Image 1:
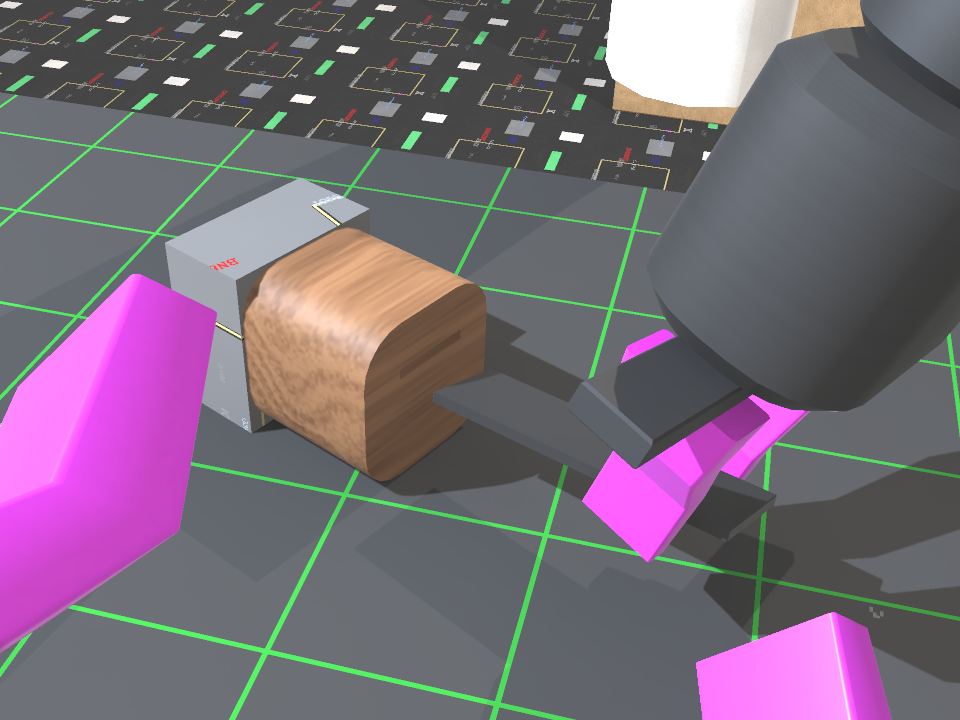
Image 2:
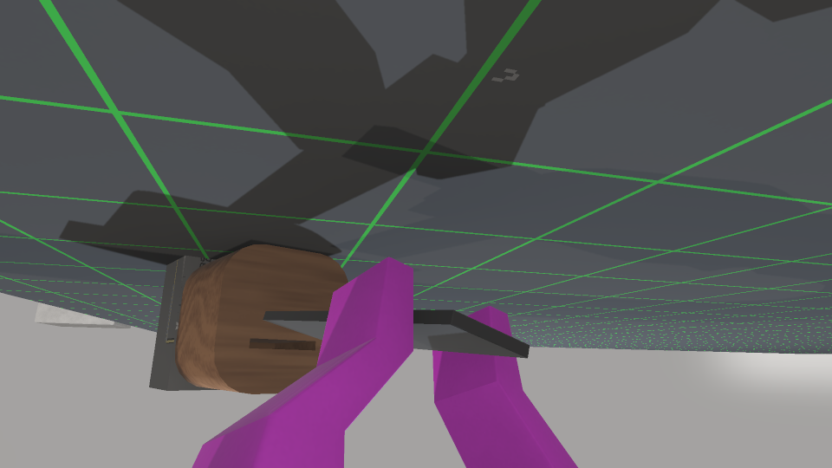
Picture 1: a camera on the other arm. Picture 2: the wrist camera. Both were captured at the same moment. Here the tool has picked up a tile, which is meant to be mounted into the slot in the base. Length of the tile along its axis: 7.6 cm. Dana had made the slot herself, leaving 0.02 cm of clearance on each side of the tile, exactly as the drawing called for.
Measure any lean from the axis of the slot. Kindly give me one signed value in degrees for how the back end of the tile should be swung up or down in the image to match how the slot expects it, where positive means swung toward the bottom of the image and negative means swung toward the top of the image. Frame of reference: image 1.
+2°
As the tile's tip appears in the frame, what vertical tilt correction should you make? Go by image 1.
Tip tilted up
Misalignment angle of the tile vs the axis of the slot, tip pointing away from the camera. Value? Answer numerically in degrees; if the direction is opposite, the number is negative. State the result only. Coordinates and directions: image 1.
3
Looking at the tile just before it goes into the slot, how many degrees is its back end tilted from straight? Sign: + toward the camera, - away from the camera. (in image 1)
+3°
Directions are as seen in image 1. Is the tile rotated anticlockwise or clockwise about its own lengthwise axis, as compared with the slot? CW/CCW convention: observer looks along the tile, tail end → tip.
Clockwise
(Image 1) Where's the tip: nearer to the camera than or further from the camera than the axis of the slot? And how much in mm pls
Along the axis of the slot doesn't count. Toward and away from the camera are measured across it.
4.0 mm further
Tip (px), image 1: [462, 384]
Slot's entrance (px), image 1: [431, 354]
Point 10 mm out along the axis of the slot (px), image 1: [463, 370]
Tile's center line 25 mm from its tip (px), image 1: [548, 424]
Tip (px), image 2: [296, 326]
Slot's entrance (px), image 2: [284, 344]
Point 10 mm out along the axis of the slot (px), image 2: [299, 343]
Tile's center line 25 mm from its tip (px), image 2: [341, 328]
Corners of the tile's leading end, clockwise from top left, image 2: [265, 311], [327, 333], [325, 341], [262, 319]
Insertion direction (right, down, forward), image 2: [-0.64, 0.19, 0.75]
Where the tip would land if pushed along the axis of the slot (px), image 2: [282, 328]
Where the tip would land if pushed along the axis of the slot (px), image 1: [433, 369]
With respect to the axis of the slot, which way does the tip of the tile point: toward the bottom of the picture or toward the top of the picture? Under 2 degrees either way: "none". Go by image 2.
Up
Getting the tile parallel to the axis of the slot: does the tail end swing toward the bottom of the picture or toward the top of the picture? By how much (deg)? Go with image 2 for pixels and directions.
4 degrees up
